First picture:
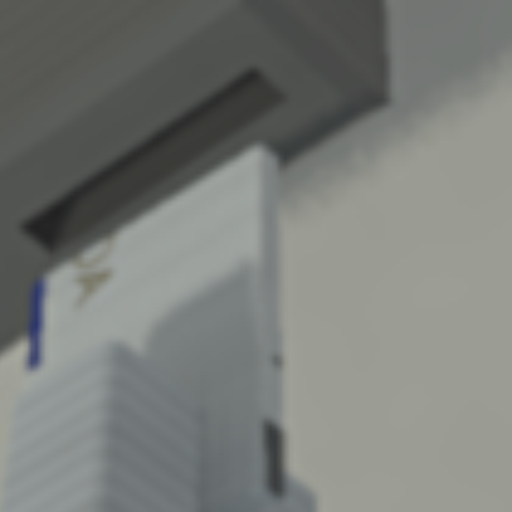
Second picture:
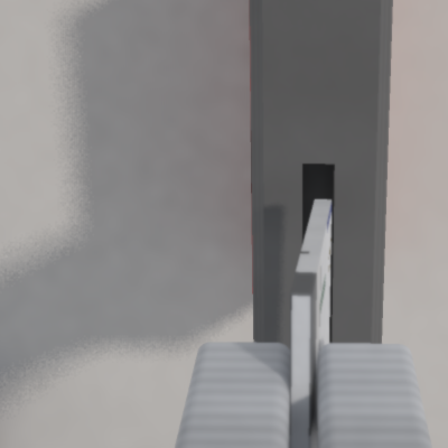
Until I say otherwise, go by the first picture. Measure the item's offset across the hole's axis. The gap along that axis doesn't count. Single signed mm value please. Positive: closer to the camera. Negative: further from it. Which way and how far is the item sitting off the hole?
1.2
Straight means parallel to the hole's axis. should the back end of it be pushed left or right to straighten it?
left
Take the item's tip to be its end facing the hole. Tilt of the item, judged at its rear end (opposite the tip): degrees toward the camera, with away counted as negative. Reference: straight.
-4.7°
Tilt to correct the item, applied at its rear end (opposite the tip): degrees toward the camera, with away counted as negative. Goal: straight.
4.7°
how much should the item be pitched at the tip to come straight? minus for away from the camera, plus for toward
-4.7°
